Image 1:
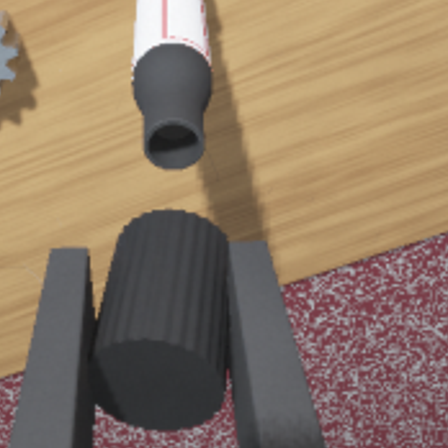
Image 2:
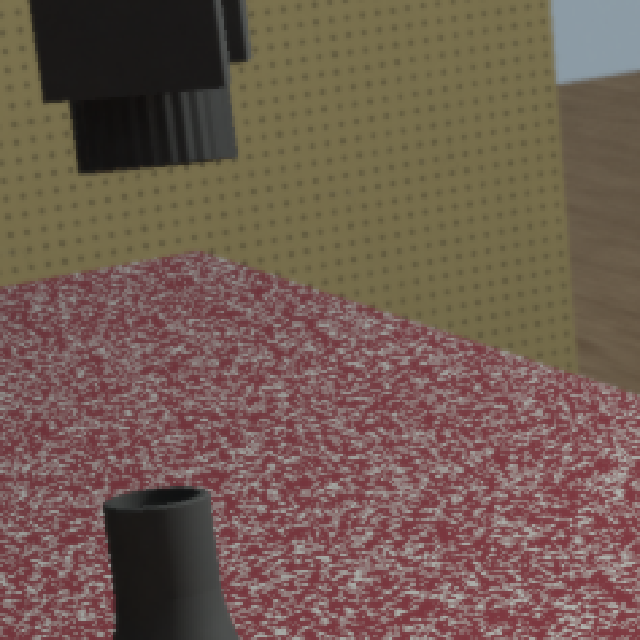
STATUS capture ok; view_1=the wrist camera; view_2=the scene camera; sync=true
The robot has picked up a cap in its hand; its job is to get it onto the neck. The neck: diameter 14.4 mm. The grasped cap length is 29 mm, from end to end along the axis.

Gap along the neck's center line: 44.1 mm
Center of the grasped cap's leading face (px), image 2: (158, 166)

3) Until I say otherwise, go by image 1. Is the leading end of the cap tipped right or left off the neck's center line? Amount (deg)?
Right, 7 deg
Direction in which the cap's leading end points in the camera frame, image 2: [0.11, 0.99, 0.13]
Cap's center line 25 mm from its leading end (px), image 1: (156, 366)
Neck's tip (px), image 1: (173, 146)
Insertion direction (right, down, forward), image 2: [0.09, 0.96, 0.25]

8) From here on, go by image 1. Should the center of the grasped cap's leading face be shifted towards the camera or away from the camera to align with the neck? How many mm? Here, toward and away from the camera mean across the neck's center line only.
Away, 5.8 mm

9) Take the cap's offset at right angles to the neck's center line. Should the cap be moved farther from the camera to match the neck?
Yes
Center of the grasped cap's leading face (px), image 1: (174, 254)
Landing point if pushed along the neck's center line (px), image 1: (171, 124)
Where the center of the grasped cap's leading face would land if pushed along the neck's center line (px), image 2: (199, 493)
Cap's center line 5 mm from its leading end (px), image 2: (153, 128)

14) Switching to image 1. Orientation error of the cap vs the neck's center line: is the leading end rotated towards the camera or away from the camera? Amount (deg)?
Towards, 1 deg
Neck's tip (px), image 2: (155, 497)
